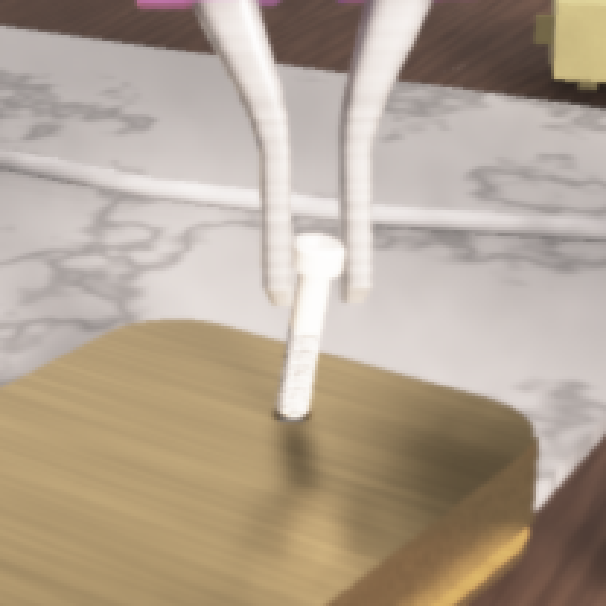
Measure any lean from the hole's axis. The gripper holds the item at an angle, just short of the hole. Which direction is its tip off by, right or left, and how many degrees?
Left, 9 degrees

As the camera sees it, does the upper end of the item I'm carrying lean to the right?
Yes
